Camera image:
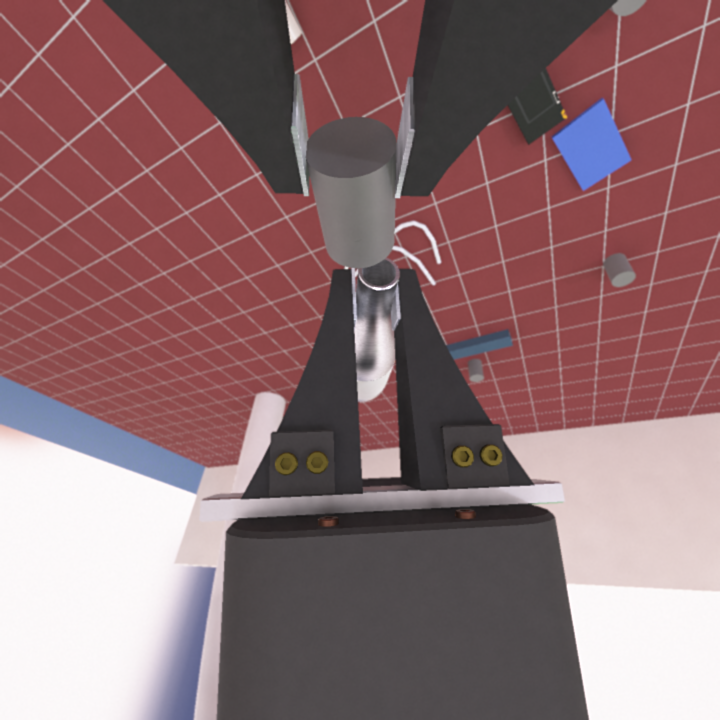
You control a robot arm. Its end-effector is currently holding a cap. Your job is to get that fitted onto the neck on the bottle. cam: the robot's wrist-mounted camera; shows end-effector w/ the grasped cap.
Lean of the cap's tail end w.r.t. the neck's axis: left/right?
Left
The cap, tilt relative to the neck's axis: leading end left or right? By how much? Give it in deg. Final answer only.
8° right
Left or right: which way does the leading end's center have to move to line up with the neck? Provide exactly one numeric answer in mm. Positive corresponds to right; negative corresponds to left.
6.8
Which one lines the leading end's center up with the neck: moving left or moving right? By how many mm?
6.8 mm right
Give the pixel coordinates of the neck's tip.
(379, 271)
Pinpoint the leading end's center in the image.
(359, 241)
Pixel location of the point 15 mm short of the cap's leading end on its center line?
(355, 196)
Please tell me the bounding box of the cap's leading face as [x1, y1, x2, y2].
[326, 215, 394, 269]
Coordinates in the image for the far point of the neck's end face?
(381, 255)
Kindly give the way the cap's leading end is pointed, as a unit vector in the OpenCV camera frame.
[0.09, 0.41, 0.91]
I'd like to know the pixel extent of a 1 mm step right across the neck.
3.2
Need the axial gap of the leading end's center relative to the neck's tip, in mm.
12.0
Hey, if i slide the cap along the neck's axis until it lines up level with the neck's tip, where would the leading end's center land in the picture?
(357, 269)
